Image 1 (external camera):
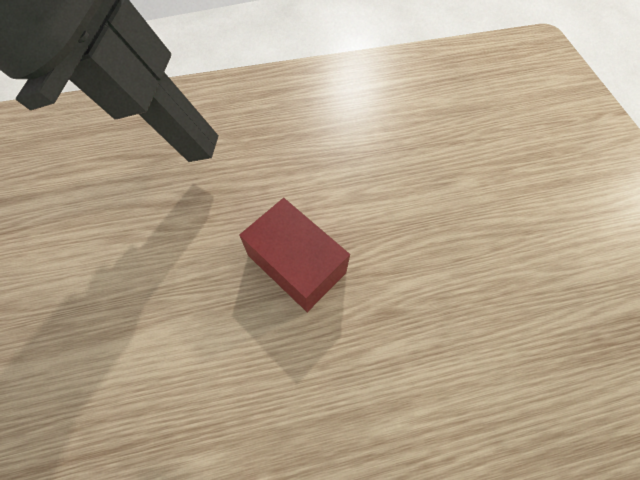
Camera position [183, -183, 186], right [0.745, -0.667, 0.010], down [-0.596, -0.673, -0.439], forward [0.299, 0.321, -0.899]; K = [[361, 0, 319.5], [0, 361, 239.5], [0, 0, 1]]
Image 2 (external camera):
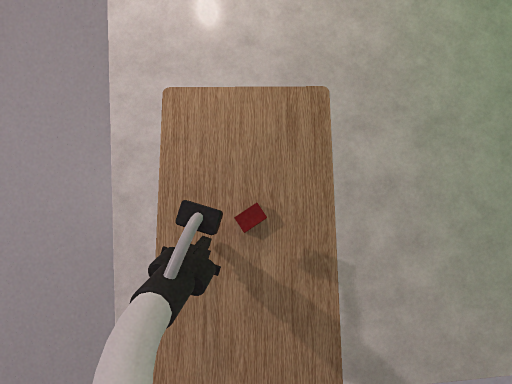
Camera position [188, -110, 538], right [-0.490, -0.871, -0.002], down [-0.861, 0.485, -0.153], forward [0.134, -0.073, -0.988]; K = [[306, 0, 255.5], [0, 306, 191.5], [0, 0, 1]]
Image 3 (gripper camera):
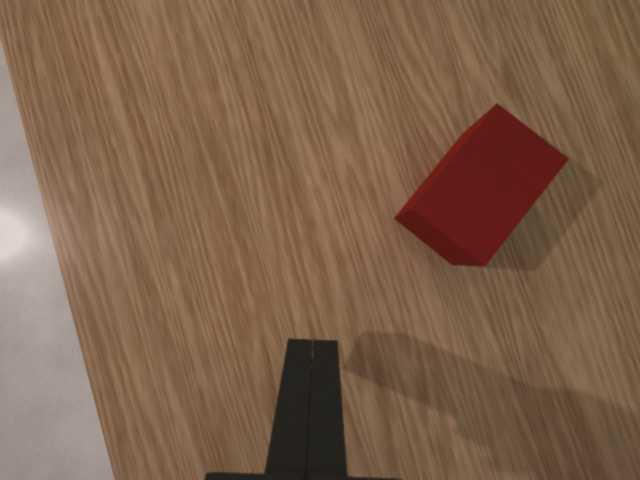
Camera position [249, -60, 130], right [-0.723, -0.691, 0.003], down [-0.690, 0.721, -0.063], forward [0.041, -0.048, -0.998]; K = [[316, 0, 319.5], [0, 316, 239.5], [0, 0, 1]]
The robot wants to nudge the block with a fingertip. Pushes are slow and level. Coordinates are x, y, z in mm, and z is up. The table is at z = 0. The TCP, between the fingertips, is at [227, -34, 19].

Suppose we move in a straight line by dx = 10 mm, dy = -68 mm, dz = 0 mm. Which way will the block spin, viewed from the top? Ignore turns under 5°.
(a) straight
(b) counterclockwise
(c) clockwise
c
